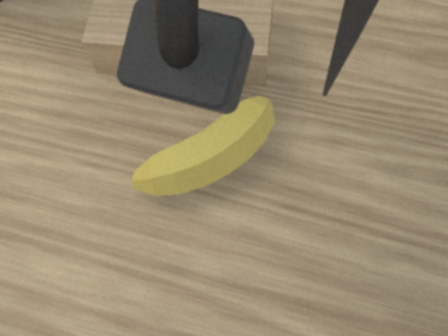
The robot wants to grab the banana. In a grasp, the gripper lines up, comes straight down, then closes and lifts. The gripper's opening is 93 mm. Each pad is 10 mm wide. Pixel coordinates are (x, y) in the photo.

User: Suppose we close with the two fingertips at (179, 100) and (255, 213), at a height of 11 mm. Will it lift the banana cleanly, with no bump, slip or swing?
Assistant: Yes
